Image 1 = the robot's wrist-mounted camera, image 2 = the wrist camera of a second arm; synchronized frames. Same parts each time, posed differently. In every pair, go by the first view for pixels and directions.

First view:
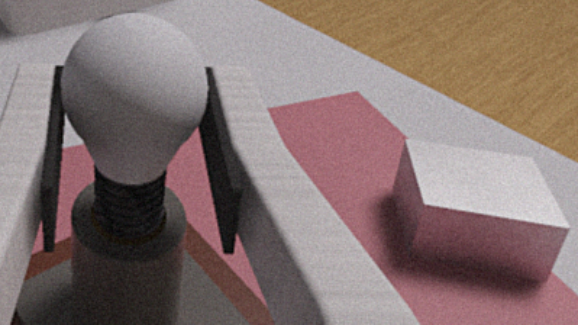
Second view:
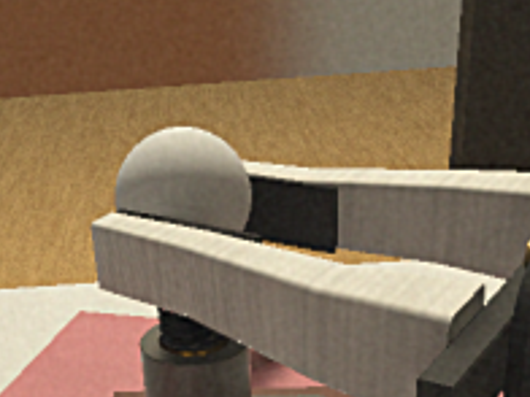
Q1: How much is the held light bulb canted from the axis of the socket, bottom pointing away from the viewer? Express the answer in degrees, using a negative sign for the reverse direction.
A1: 0.0
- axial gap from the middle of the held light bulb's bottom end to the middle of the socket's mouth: 0.2 mm

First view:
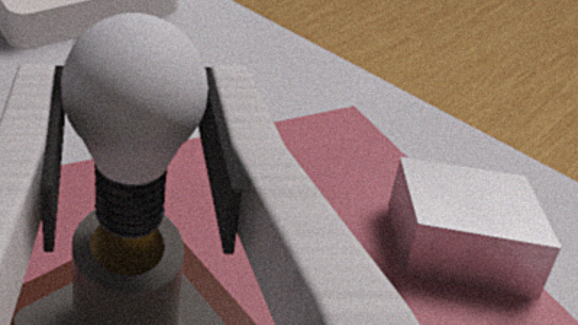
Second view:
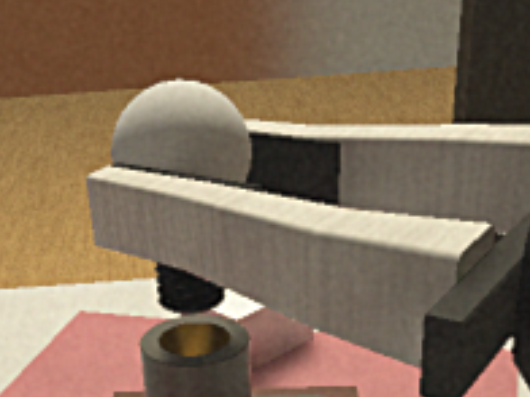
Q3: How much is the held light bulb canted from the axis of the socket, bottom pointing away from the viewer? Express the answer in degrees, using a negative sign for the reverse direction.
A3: 0.0
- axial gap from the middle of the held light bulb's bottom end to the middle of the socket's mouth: 10.5 mm

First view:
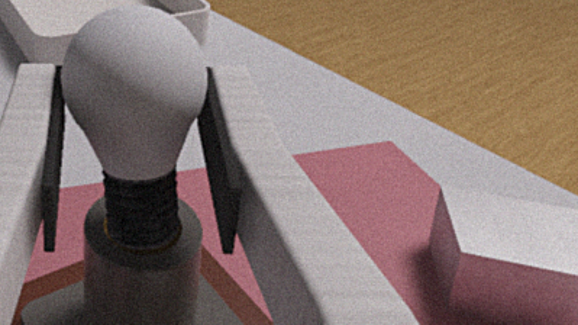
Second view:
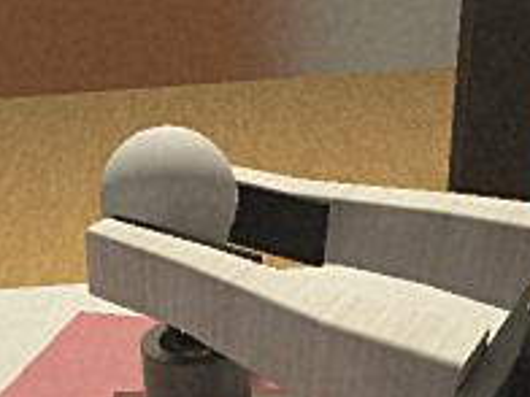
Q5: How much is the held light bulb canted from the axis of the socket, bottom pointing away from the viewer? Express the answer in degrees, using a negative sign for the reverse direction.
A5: -7.1
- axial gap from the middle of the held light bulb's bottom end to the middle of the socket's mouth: 1.5 mm

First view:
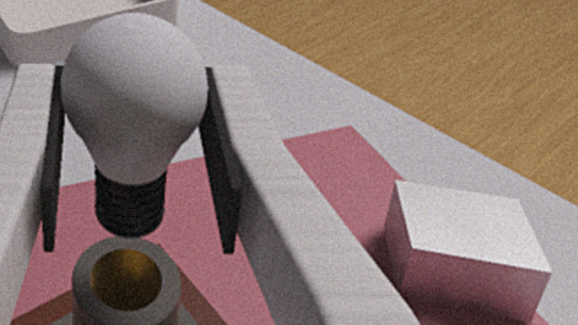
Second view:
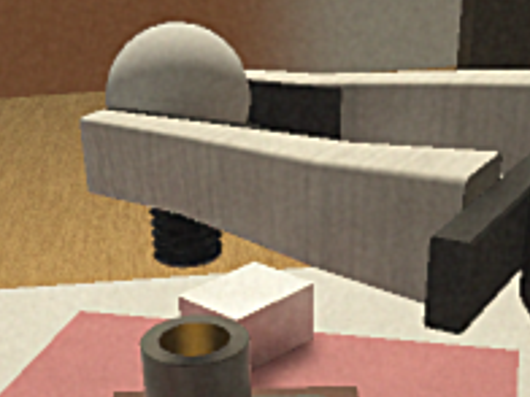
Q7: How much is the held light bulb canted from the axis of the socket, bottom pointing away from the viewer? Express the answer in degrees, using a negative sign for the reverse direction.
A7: 0.3
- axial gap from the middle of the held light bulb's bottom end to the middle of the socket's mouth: 22.2 mm

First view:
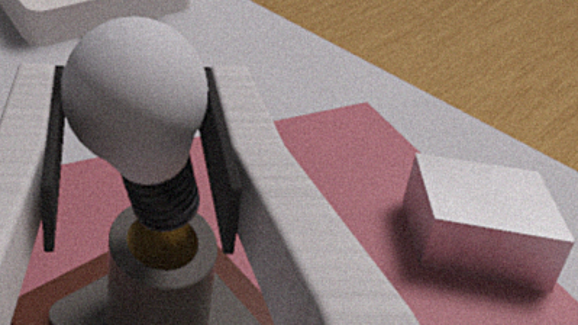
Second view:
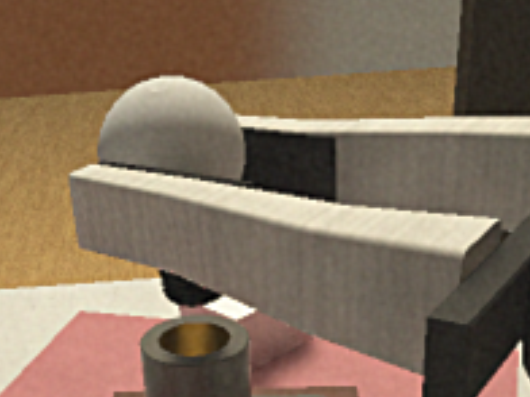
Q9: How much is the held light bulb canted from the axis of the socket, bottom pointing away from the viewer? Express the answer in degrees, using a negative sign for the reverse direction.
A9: 5.6
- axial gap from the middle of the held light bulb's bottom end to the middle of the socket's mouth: 14.6 mm

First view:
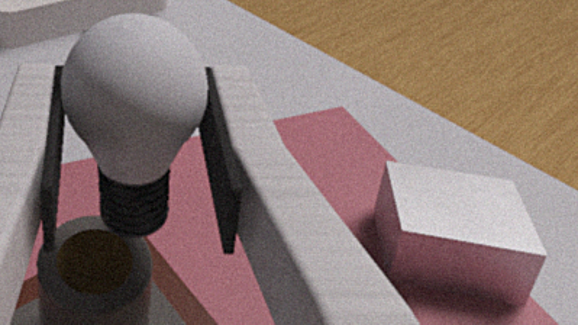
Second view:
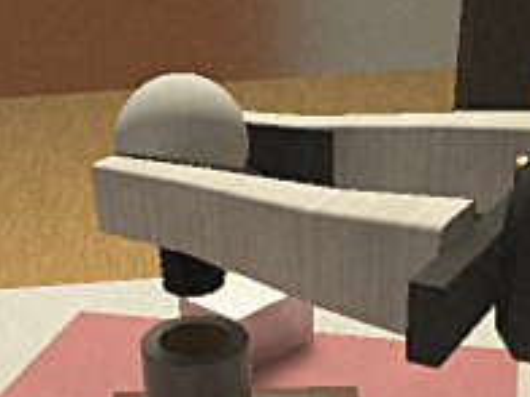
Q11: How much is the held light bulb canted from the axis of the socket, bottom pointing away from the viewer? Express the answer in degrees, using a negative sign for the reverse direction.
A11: -0.1
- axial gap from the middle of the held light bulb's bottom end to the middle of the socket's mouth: 9.8 mm
